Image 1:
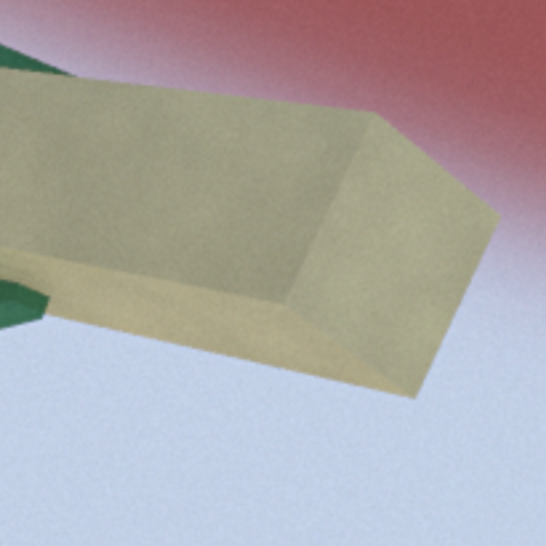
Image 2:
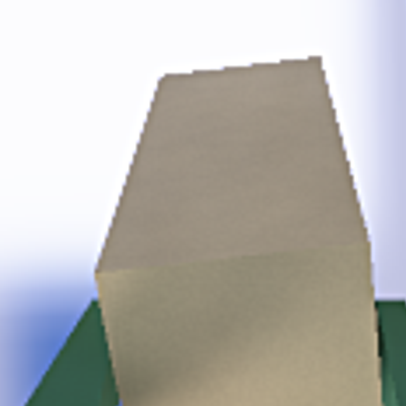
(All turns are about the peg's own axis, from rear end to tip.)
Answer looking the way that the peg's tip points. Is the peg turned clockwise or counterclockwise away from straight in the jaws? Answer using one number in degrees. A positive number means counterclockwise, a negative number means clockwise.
+7

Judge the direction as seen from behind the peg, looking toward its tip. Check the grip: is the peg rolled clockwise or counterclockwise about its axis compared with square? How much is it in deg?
counterclockwise, 7°

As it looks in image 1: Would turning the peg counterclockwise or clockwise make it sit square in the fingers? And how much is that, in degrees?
counterclockwise, 7°

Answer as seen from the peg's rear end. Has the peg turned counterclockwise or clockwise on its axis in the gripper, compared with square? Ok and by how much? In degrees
counterclockwise, 7°
